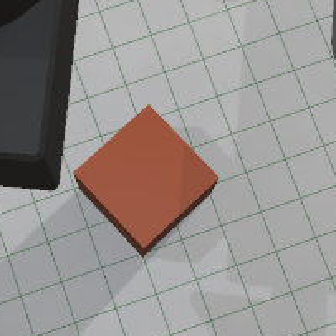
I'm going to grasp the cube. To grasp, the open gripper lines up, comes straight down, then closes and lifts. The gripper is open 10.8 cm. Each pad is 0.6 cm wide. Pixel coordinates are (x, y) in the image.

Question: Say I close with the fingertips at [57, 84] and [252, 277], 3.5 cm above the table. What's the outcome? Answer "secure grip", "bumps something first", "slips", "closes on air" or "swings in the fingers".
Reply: secure grip
